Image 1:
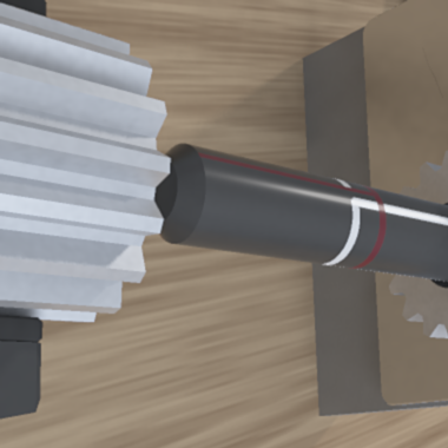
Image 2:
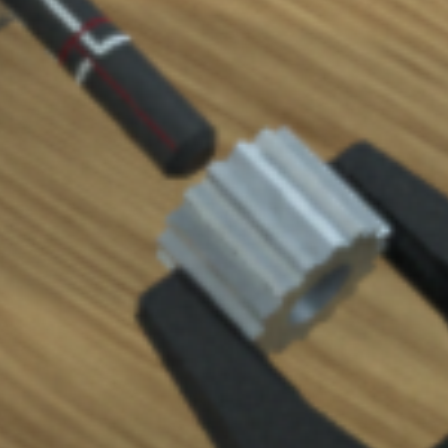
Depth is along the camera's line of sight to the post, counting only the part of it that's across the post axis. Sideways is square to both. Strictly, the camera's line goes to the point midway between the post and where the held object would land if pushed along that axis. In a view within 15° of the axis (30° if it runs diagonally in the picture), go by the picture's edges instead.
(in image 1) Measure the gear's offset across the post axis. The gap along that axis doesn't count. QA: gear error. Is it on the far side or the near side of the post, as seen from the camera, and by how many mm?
Far side, 1.4 mm

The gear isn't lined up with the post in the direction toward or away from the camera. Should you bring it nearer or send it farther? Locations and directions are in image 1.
Nearer
